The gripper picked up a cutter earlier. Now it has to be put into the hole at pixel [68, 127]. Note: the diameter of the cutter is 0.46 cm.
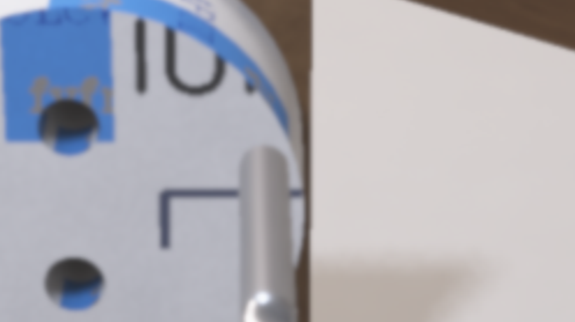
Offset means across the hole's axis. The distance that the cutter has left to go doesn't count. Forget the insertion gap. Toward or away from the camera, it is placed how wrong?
Too much toward the camera
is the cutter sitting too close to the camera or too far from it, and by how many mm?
too close to the camera, 5.4 mm
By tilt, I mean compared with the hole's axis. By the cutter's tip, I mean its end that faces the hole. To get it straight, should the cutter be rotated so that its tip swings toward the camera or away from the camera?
Toward the camera
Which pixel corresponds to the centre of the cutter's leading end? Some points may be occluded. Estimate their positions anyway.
x=264, y=166
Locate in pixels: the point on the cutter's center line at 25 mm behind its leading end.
x=267, y=288
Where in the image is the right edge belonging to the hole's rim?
x=100, y=130
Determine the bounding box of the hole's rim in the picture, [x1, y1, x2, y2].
[37, 98, 100, 155]
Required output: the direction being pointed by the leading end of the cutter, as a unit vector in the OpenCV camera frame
[-0.02, -0.39, 0.92]
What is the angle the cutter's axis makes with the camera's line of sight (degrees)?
24°
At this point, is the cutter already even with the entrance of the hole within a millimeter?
No
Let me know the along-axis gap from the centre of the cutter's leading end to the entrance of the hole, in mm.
15.7 mm
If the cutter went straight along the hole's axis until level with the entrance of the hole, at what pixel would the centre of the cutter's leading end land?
x=264, y=96
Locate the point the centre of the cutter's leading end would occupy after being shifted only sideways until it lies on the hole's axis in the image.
x=55, y=198
